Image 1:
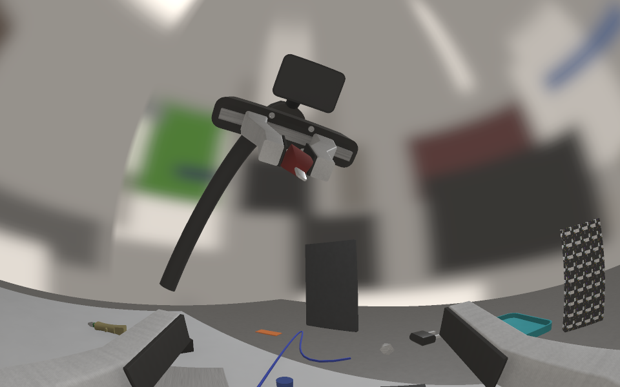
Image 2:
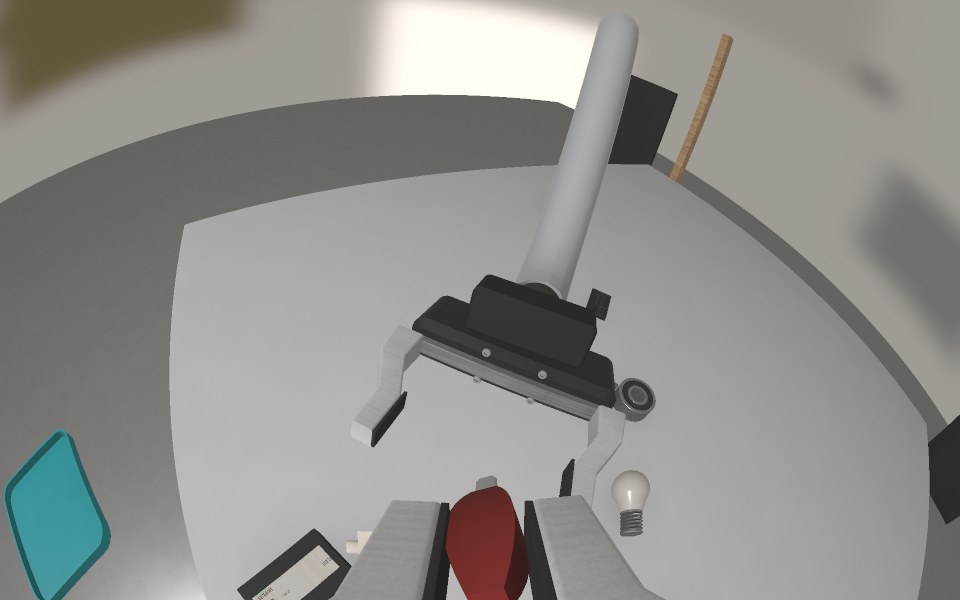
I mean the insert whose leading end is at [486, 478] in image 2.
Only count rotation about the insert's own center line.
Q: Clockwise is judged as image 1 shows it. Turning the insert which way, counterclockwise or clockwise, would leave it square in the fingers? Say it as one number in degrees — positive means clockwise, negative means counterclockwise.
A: -15.1
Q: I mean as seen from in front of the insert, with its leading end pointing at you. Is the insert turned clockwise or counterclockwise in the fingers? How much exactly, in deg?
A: clockwise, 15.1 degrees
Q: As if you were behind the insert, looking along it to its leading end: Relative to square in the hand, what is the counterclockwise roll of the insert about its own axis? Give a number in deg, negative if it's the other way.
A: 15.1
